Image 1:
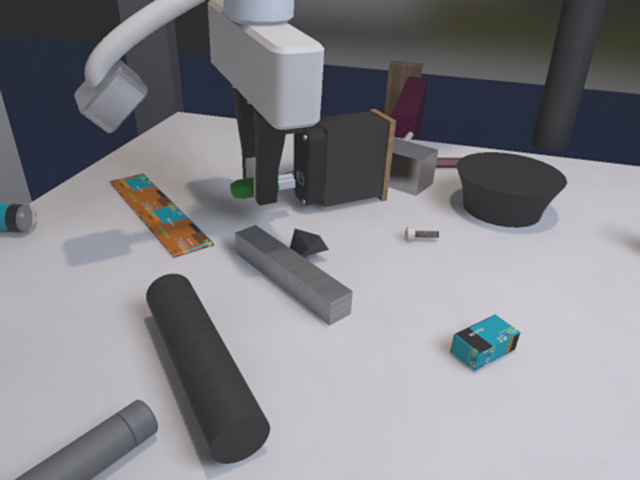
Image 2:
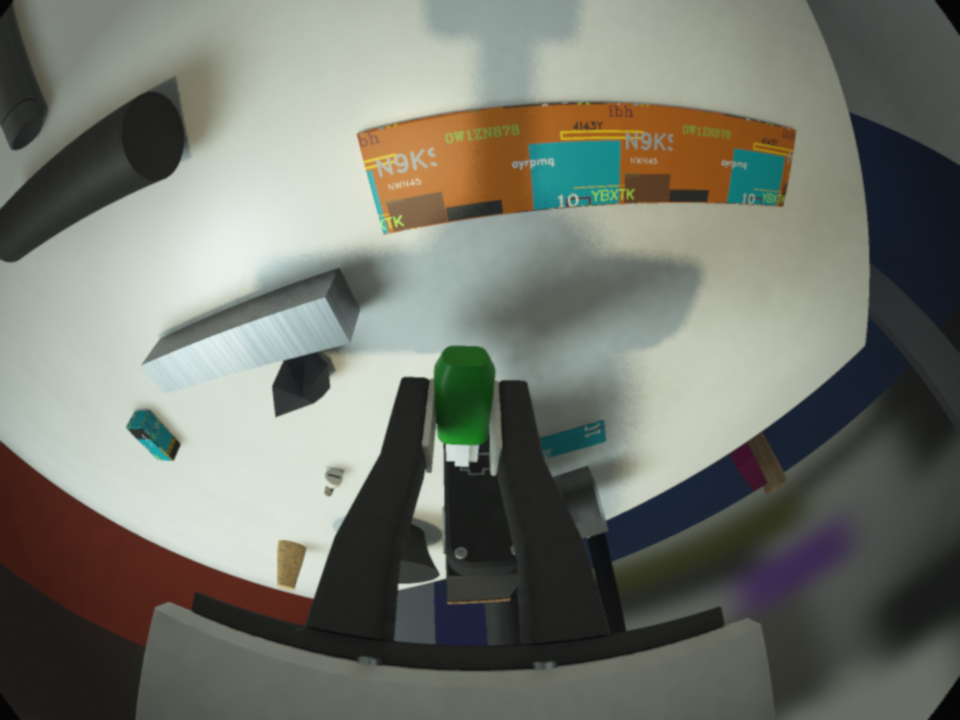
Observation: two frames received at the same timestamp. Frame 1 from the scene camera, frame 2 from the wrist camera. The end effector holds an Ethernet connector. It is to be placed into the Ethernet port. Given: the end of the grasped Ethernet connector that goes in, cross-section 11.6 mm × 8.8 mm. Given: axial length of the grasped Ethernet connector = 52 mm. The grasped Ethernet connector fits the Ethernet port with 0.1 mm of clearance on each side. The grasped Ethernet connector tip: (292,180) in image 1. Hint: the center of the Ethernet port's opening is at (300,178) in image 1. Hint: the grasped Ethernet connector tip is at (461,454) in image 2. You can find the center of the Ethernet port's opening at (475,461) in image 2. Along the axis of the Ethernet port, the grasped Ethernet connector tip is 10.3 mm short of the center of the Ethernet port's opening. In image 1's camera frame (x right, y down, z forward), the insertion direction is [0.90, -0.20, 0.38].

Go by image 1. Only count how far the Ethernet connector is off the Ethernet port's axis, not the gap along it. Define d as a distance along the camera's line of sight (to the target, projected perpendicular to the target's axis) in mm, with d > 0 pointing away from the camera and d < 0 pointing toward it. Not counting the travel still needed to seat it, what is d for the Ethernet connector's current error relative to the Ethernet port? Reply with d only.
-6.4
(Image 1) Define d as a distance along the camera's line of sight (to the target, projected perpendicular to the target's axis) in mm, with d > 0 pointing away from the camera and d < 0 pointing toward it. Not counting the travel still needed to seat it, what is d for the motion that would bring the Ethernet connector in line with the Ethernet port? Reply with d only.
6.4
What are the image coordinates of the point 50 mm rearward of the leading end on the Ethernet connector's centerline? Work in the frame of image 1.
(234,190)
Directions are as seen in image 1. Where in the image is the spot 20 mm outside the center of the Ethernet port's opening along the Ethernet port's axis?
(278,182)
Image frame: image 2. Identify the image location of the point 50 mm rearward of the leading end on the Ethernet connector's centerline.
(464,359)
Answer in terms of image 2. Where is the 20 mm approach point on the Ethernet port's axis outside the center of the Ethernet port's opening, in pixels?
(477,434)
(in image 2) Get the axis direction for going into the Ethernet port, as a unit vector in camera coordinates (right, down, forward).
[-0.04, 0.74, 0.67]
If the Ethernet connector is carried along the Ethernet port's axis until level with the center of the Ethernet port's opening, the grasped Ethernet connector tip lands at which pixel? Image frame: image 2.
(461,467)
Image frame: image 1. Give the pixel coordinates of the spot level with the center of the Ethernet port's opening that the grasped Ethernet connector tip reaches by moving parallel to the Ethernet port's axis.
(303,178)
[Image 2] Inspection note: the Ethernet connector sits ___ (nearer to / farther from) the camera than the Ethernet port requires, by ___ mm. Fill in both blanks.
Nearer to, 3.2 mm
